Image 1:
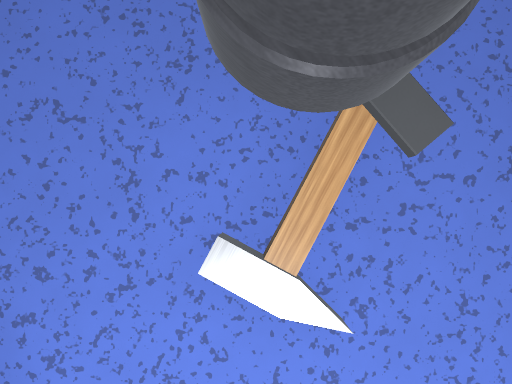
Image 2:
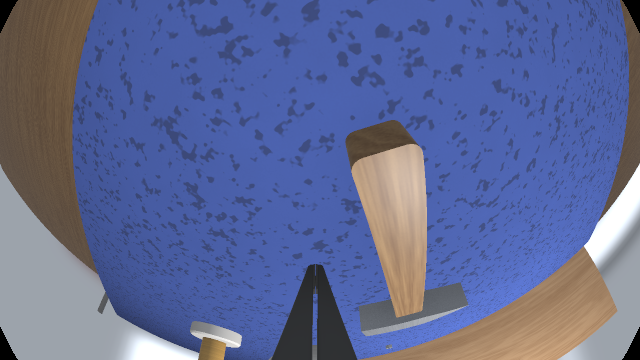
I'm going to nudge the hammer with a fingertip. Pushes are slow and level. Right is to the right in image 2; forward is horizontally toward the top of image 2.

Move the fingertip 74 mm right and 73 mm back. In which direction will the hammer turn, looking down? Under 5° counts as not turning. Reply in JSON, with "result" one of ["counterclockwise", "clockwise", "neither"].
{"result": "clockwise"}
